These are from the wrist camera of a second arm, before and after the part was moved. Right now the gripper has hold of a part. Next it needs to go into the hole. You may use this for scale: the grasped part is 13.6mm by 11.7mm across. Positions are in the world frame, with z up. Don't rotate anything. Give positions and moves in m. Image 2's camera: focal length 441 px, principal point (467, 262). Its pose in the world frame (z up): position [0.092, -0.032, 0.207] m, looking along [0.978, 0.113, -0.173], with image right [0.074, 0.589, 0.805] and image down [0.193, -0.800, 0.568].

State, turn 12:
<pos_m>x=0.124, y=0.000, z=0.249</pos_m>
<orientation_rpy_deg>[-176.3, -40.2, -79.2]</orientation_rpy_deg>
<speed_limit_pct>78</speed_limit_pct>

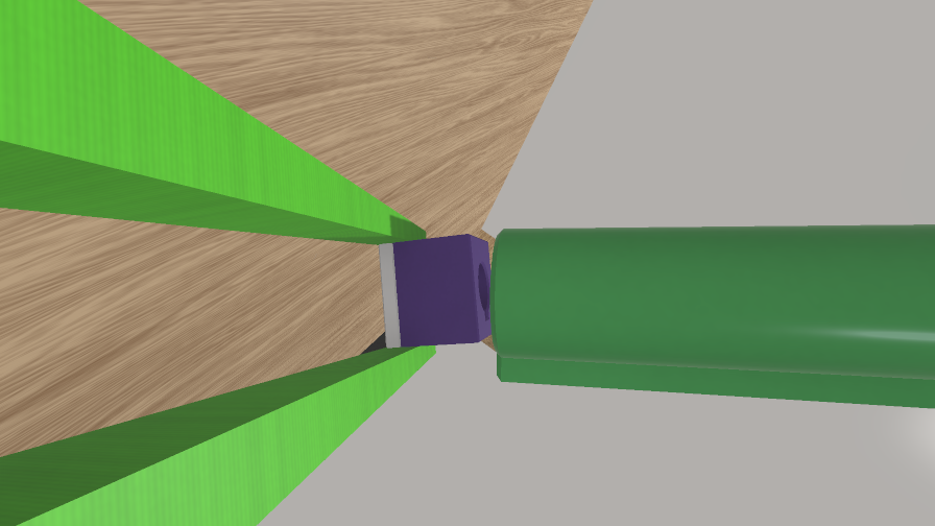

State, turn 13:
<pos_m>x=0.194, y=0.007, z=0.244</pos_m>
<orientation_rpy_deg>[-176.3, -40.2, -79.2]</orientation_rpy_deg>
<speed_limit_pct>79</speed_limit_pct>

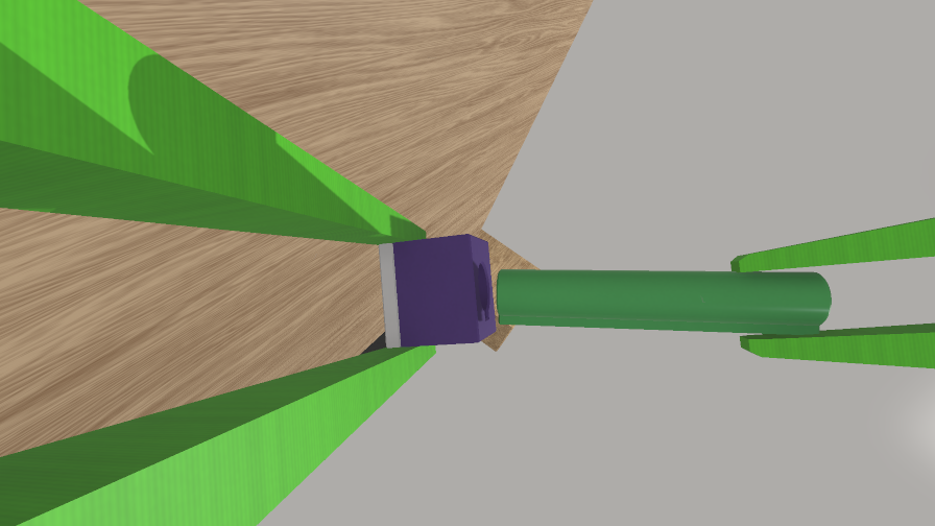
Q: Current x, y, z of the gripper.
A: x=0.194, y=0.007, z=0.244

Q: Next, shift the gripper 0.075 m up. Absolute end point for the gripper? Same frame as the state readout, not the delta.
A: x=0.194, y=0.007, z=0.319
